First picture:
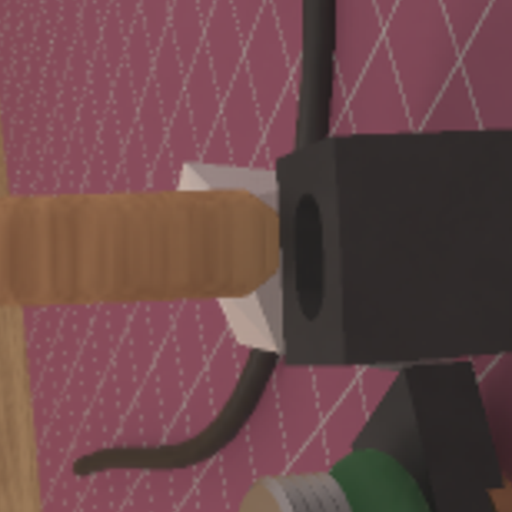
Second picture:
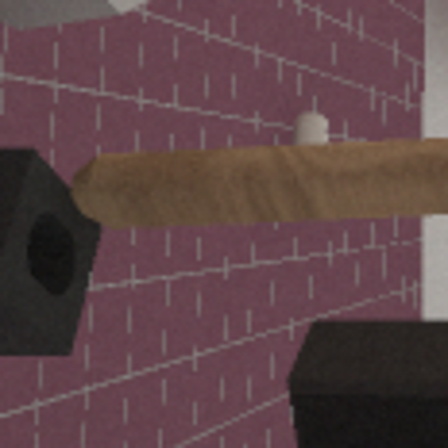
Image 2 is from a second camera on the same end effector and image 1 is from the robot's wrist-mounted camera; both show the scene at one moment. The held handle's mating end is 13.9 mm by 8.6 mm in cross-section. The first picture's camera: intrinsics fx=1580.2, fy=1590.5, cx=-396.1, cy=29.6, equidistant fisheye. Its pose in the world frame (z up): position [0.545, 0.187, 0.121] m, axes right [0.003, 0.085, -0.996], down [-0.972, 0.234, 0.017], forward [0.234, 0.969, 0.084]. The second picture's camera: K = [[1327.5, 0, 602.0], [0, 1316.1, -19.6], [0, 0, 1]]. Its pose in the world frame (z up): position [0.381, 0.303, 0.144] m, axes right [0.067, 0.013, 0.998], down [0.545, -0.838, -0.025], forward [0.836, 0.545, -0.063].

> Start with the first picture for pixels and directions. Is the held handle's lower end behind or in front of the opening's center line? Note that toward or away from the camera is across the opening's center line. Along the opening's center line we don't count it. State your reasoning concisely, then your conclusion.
The first picture: leading end at (273, 241), opening at (308, 256)
The second picture: leading end at (82, 192), opening at (52, 254)
Let g be the gap along the axis, d the offset away from the first picture's camera, and s the offset downward in the first picture
s ≈ -2.1 mm
In the first picture it looks 4.6 mm out along the axis: 0.94 g + 0.35 d = 4.6
In the second picture it looks -9.3 mm across the axis (down is positive): -0.89 d - 0.45 s = -9.3
Solving: g = 0.6 mm, d = 11.5 mm
Final answer: behind
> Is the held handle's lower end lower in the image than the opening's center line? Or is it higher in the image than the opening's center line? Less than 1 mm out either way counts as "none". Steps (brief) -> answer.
Leading end at (273, 241), opening at (308, 256)
Gap along the axis ≈ 0.6 mm
Pushed straight in, it lands at (278, 241)
Its miss has a component of 16.8 px toward the top of the picture
Scale that way ≈ 7.99 px/mm
Offset = 16.8 / 7.99 = 2.1 mm
Final answer: higher
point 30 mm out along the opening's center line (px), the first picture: (75, 266)
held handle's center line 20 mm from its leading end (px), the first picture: (126, 247)
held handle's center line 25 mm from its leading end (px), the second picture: (243, 185)
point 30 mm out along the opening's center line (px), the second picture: (253, 252)
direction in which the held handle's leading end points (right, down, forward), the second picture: [-1.00, 0.05, 0.04]
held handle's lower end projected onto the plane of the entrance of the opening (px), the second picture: (78, 192)
